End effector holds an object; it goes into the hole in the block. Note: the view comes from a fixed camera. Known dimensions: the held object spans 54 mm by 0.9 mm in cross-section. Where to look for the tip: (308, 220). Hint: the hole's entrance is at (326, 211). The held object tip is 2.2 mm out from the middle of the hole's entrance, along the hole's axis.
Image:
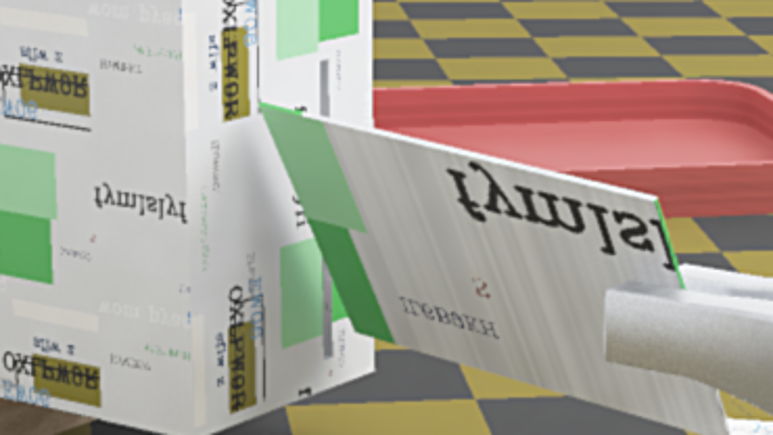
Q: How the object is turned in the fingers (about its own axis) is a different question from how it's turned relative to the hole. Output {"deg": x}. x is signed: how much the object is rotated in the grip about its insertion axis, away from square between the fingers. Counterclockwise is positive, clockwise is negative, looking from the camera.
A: {"deg": 30}
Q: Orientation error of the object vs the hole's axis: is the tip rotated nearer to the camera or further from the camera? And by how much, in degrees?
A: Further, 4°
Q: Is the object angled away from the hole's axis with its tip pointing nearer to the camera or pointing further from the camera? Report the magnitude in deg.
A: Further, 4°
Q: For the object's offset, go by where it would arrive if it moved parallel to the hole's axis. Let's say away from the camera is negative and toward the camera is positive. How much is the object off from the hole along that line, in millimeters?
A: +7.7 mm
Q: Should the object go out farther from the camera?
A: Yes
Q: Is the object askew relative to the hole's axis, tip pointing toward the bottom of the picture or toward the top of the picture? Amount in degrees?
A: Up, 4°
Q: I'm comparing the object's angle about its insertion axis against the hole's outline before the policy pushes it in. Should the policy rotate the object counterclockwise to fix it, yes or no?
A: No.
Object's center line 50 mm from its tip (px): (525, 279)
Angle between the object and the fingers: 4°
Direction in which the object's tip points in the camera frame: [-0.82, -0.23, 0.53]
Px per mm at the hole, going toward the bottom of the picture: 5.5
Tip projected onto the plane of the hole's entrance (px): (298, 219)
